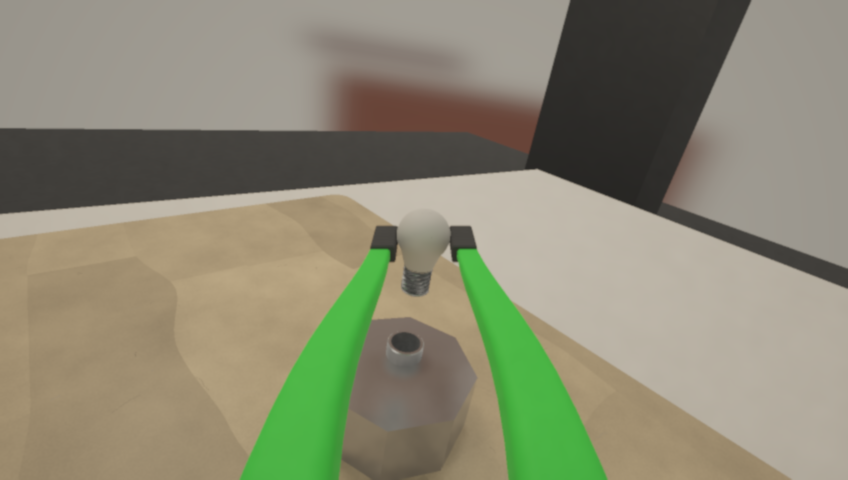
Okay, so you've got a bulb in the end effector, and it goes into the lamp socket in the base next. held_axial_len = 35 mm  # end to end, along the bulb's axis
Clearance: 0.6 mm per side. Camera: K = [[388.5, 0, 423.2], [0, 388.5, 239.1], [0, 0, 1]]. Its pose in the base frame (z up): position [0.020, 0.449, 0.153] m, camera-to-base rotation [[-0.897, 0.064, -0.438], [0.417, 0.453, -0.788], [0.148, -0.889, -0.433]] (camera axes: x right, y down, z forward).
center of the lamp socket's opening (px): [405, 341]
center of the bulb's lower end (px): [414, 289]
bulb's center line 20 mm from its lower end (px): [421, 246]
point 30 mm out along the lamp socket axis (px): [415, 285]
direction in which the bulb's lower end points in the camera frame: [-0.15, 0.89, 0.43]
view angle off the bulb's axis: 57 deg
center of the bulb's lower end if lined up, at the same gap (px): [414, 289]
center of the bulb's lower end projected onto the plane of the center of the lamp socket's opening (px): [405, 341]

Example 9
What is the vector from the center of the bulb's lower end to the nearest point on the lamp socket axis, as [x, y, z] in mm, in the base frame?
[0.0, 0.0, 0.0]

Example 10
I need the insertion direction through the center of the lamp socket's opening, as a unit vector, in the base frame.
[0.00, 0.00, -1.00]

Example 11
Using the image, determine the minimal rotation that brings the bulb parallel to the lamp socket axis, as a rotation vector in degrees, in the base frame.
[0, 0, 0]

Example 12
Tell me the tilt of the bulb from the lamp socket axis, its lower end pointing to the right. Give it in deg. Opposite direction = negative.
0
